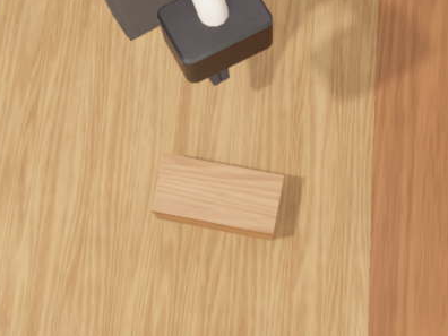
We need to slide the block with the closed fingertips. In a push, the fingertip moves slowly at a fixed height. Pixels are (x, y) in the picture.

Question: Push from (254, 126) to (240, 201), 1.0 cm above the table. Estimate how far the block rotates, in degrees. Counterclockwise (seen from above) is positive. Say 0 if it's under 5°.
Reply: -24
